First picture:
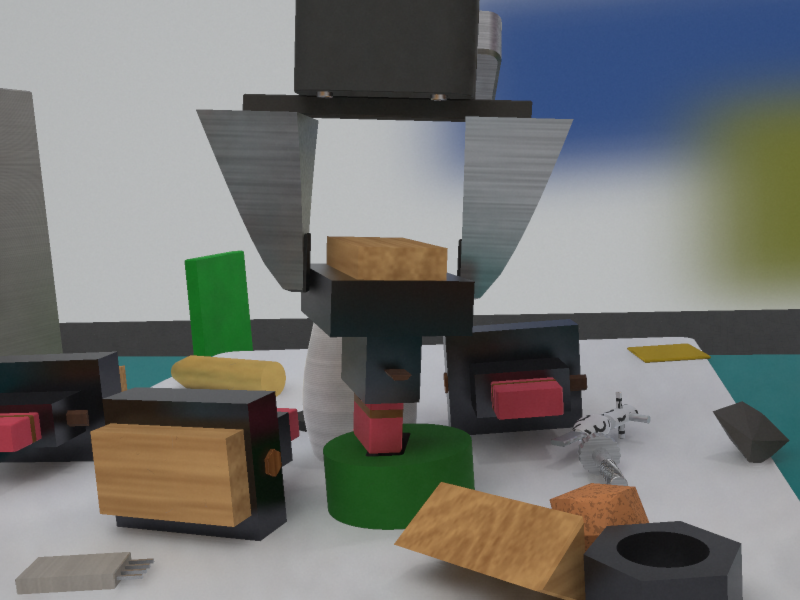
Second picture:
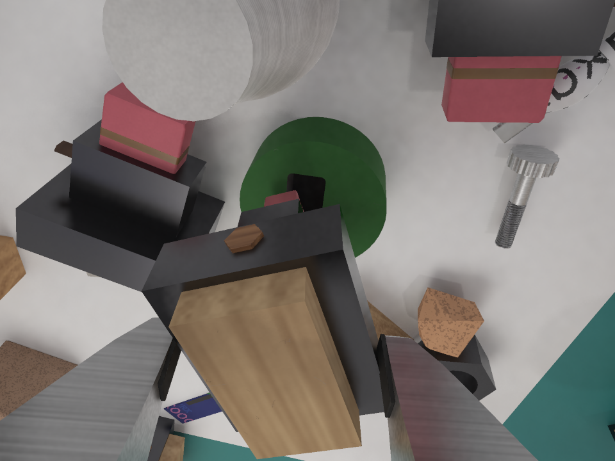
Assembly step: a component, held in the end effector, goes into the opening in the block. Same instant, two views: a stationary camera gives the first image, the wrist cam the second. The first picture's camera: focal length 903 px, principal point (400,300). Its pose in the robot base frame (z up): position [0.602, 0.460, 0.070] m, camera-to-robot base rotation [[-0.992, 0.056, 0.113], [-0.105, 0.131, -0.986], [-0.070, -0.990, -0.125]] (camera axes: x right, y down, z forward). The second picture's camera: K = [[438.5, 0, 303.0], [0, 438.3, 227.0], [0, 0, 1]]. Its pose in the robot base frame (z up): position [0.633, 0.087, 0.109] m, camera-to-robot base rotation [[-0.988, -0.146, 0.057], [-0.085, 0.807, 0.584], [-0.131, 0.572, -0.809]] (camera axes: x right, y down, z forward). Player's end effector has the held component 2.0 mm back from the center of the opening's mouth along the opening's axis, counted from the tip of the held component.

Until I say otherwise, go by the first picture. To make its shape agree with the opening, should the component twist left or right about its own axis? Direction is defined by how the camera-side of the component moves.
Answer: Left
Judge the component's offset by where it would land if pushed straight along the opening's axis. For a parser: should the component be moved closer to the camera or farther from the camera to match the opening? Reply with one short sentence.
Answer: It should be moved farther from the camera.
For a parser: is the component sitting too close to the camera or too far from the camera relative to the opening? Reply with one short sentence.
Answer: It is too close to the camera.
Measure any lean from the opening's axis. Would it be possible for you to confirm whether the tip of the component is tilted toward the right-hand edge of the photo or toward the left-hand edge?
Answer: It is tilted toward the left-hand edge.
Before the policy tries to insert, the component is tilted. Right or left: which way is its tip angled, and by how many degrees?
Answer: Left, 6 degrees
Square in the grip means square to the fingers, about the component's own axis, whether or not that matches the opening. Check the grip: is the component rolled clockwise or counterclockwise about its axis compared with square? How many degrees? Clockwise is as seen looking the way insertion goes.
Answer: 21° counterclockwise
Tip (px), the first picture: (376,442)
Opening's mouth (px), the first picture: (388,444)
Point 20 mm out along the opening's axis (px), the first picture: (384,385)
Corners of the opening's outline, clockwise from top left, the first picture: (375,433), (411,432), (403,455), (364,456)
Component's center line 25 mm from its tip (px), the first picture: (379,367)
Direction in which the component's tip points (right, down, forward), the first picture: [-0.03, 0.99, 0.12]
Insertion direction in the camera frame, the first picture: [0.07, 0.99, 0.12]
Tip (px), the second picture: (291,222)
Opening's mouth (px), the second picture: (303,209)
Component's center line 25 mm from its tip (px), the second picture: (287,270)
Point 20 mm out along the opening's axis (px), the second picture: (294,245)
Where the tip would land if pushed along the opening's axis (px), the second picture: (292,219)
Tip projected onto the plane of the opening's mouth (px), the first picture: (377,448)
